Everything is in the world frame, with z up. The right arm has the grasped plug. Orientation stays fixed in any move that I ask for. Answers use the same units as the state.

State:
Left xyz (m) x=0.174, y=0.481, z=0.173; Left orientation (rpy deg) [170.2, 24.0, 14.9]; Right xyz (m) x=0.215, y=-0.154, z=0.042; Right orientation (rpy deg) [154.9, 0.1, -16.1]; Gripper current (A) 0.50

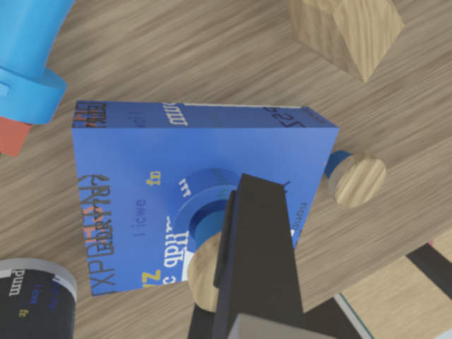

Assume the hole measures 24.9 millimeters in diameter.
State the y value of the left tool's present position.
0.481
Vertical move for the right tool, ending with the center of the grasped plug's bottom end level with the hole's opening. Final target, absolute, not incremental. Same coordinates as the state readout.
x=0.215, y=-0.154, z=0.033
